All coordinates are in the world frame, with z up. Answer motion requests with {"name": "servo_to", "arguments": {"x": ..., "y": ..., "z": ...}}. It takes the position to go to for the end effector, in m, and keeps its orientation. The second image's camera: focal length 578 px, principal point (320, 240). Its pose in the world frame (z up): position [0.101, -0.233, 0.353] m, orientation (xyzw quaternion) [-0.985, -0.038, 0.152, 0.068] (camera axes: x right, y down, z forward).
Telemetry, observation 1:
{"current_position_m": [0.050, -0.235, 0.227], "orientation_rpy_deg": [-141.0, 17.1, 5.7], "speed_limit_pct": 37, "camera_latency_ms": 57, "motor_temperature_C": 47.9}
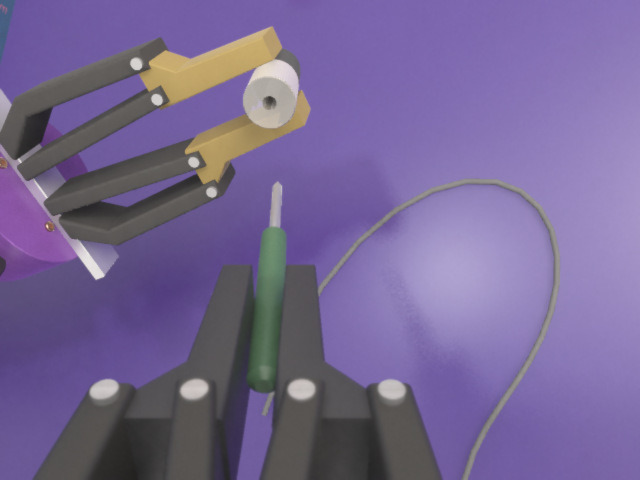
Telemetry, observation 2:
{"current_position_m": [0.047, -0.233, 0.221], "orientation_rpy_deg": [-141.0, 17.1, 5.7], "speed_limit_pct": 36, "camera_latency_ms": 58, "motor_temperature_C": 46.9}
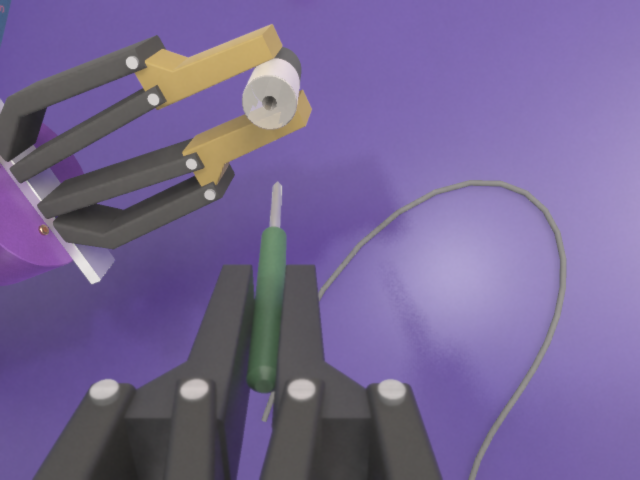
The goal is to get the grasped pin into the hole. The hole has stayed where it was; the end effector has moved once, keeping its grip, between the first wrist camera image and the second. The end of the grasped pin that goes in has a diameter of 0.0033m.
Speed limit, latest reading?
36%
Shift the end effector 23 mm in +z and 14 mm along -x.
{"name": "servo_to", "arguments": {"x": 0.033, "y": -0.233, "z": 0.244}}
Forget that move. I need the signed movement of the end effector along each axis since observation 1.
[-0.003, 0.002, -0.006]
